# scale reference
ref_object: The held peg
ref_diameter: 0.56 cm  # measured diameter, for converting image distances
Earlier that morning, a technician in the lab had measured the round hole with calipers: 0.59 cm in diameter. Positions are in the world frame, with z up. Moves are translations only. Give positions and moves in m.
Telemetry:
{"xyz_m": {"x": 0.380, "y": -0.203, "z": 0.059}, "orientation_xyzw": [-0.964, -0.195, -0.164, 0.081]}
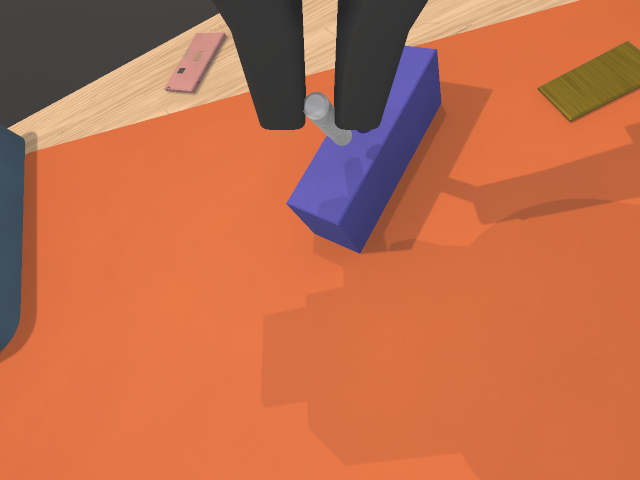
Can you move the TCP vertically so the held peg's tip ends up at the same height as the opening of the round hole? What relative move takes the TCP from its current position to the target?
{"x": 0.000, "y": 0.000, "z": -0.010}
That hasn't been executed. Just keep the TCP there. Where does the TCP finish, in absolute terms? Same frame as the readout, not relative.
{"x": 0.380, "y": -0.203, "z": 0.059}
